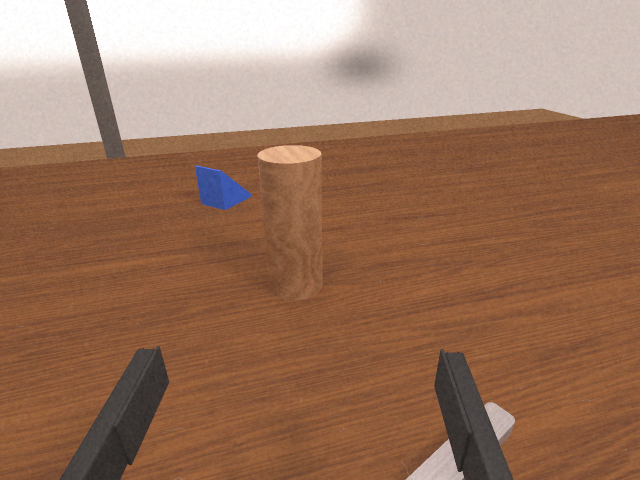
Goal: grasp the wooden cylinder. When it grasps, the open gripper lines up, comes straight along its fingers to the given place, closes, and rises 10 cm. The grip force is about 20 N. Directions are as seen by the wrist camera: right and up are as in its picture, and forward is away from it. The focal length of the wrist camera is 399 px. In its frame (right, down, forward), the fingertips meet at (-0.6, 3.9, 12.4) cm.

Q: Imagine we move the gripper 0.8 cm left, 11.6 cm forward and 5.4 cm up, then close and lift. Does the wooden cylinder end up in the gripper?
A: No.
